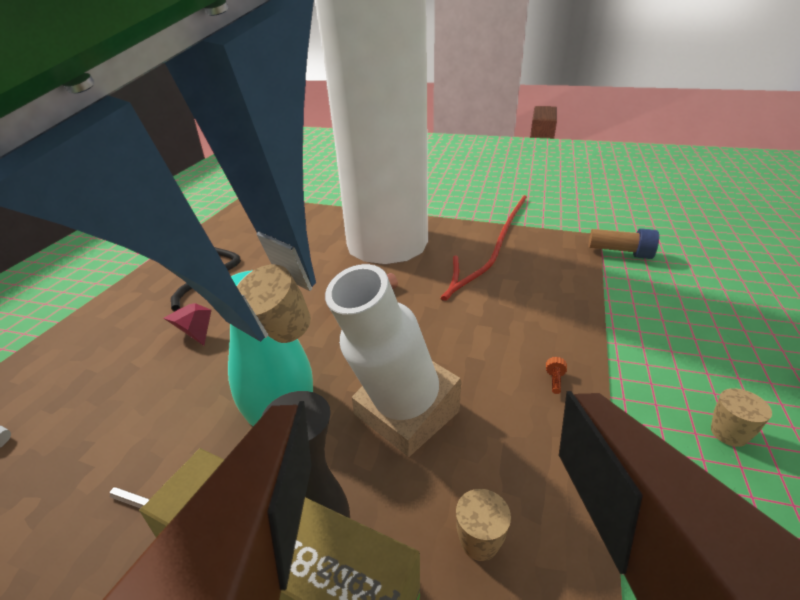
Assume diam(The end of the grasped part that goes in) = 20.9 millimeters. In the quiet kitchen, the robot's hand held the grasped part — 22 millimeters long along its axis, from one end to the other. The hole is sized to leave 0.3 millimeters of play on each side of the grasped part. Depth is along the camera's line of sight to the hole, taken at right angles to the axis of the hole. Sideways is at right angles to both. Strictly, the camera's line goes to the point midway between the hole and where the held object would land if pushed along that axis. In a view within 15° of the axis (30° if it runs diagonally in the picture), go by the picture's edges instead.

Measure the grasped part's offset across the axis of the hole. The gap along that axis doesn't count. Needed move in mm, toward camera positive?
-7 mm

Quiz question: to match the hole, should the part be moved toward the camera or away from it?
Away from it

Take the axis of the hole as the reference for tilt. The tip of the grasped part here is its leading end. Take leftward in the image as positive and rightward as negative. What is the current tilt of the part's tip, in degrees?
-3°

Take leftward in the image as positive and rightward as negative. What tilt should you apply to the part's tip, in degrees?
3°

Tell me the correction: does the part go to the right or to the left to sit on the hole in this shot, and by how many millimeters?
To the right, 29 millimeters
